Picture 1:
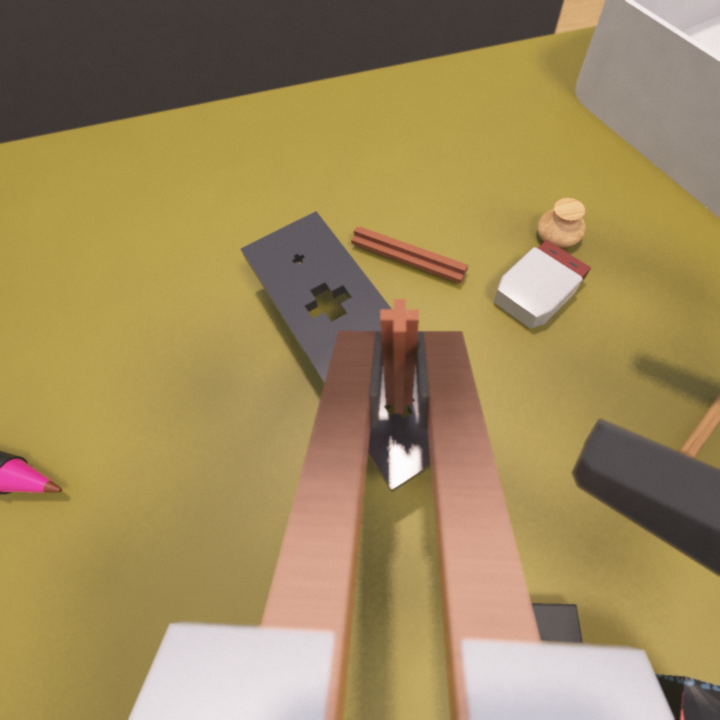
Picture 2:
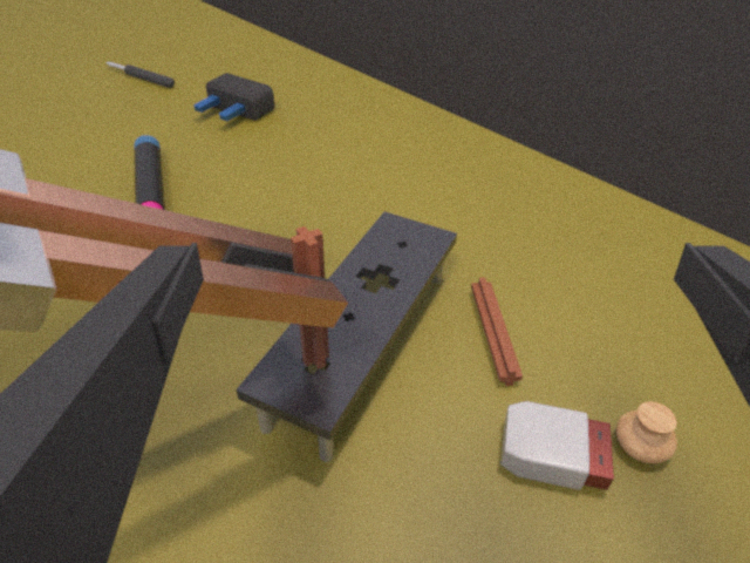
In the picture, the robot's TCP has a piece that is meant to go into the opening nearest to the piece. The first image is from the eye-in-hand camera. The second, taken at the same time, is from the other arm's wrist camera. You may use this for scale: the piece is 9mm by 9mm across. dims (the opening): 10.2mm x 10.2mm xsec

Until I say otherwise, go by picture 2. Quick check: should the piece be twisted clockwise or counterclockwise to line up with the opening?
counterclockwise

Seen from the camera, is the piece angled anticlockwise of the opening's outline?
No

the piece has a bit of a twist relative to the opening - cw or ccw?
cw
